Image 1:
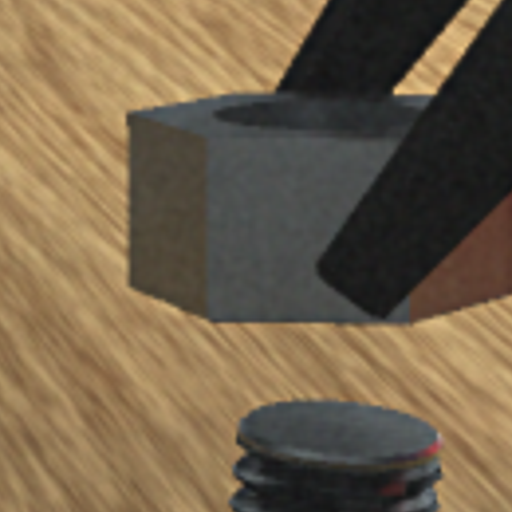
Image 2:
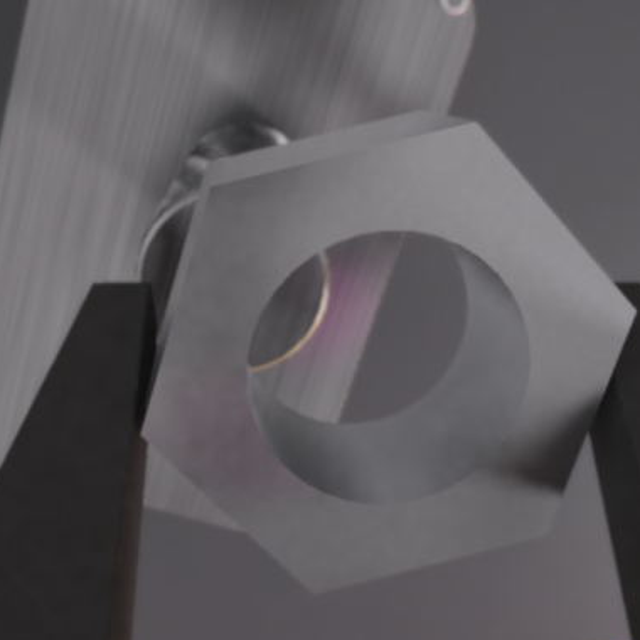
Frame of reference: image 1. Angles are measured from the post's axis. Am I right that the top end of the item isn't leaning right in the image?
Yes

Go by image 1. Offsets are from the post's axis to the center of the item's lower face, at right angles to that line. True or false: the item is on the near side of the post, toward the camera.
False

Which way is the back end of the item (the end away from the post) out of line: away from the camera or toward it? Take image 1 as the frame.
Away from the camera

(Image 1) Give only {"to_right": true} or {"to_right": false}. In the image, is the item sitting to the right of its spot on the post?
{"to_right": false}

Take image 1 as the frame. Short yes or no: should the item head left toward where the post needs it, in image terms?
No

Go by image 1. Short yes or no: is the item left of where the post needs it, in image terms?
Yes
